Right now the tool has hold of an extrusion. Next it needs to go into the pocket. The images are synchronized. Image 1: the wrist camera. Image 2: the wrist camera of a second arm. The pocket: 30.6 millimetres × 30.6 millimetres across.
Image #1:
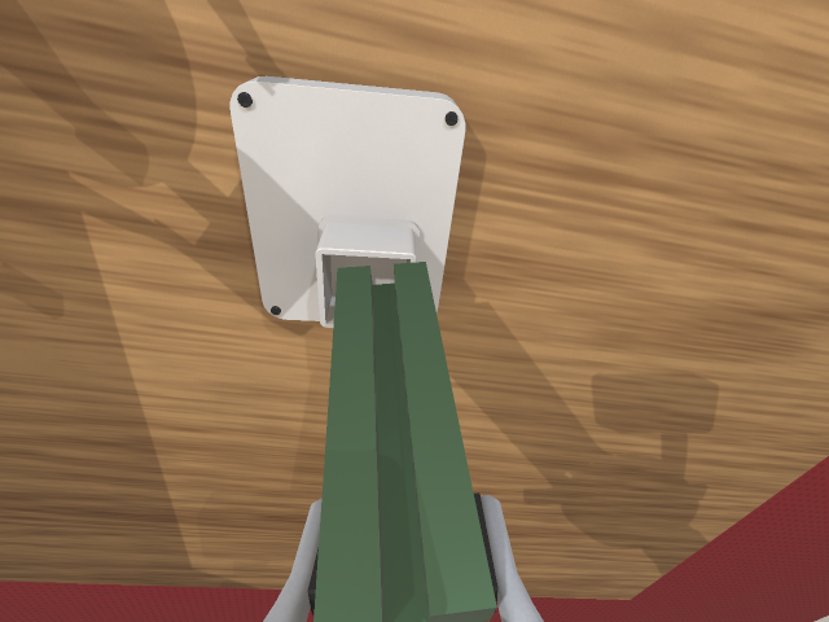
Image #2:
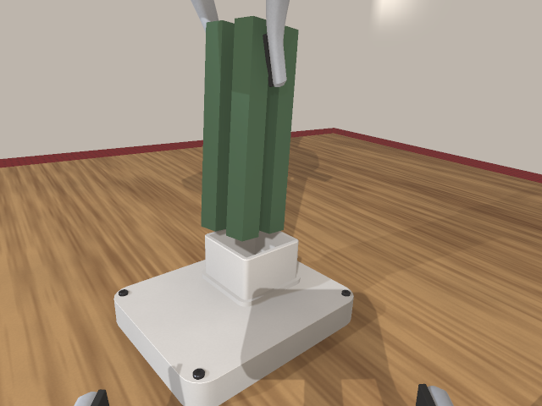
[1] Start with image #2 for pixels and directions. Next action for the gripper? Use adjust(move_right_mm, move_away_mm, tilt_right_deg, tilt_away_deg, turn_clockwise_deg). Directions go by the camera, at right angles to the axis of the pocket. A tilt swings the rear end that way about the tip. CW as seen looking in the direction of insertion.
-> adjust(4.6, -5.3, -2, -7, 6)
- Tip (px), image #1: (384,298)
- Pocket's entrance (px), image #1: (365,293)
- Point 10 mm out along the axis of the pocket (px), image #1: (364,309)
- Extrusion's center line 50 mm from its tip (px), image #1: (393,417)
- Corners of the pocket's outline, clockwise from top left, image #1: (321,254), (410,259), (404,327), (325,323)
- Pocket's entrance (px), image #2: (251,237)
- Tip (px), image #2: (242,228)
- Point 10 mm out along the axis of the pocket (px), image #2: (251,219)
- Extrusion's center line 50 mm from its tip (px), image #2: (247,129)
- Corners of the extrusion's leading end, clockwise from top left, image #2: (200,226), (243,217), (283,229), (242,241)
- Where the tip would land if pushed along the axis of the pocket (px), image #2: (242,233)
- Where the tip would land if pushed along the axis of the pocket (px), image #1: (385,293)
